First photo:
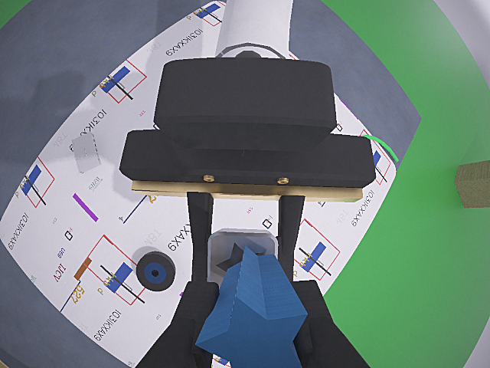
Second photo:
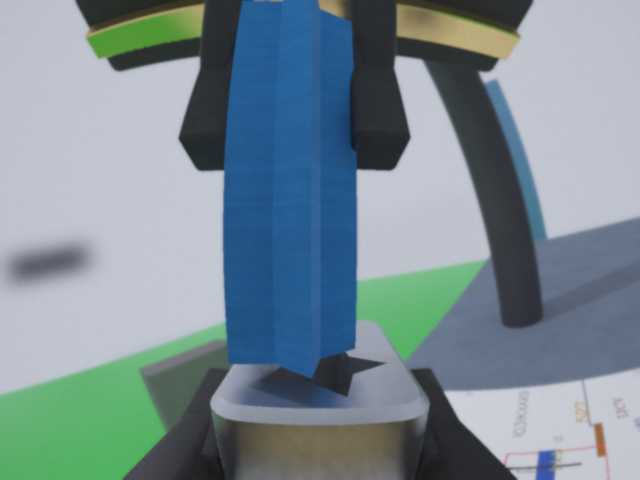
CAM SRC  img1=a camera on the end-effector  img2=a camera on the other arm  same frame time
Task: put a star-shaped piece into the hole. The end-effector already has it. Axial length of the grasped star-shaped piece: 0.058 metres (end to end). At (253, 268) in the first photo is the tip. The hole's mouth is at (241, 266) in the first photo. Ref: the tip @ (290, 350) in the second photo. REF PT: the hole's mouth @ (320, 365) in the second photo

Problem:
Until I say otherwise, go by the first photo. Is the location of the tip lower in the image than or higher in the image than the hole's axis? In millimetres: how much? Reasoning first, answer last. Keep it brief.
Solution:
Tip at (253, 268), hole at (241, 266)
Gap along the axis ≈ 2.6 mm
Pushed straight in, it lands at (253, 267)
Its miss has a component of 0.5 px toward the bottom of the picture
Scale that way ≈ 2.26 px/mm
Offset = 0.5 / 2.26 = 0.2 mm
Final answer: 0.2 mm lower
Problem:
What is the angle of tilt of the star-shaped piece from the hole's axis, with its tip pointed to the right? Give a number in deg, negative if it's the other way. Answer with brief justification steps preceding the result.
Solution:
Tip at (253, 268)
50 mm back along its center line: (255, 326)
If it were straight, that would be at (255, 326)
The difference has a component of 0.0 px to the right
At about 4.99 px/mm, that's 0.0 / 4.99 = 0.0 mm
Its tail end leans asin(0.0 / 50) = 0° that way
Final answer: 0
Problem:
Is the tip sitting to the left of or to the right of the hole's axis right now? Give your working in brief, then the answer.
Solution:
Tip at (253, 268), hole at (241, 266)
Gap along the axis ≈ 2.6 mm
Pushed straight in, it lands at (253, 267)
Its miss has a component of 11.7 px to the right
Scale that way ≈ 2.38 px/mm
Offset = 11.7 / 2.38 = 4.9 mm
Final answer: Right
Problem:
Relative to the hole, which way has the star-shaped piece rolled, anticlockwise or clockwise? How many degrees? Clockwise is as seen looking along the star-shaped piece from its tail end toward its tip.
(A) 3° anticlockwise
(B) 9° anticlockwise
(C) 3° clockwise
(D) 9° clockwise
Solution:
A
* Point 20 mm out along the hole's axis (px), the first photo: (239, 280)
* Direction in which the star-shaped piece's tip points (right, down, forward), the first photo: [0.03, 0.12, 0.99]
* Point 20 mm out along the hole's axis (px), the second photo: (321, 241)
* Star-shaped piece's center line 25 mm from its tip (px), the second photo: (288, 191)
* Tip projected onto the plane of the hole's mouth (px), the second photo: (290, 364)
